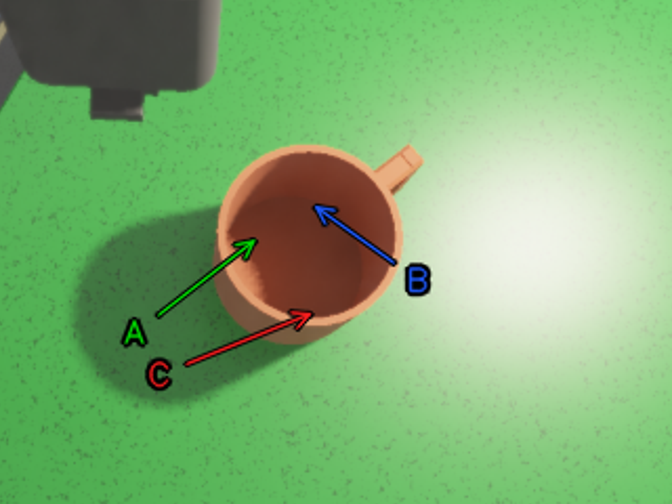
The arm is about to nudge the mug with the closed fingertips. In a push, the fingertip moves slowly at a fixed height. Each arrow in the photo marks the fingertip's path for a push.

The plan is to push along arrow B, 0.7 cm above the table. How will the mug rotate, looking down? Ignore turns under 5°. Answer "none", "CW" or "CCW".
CCW
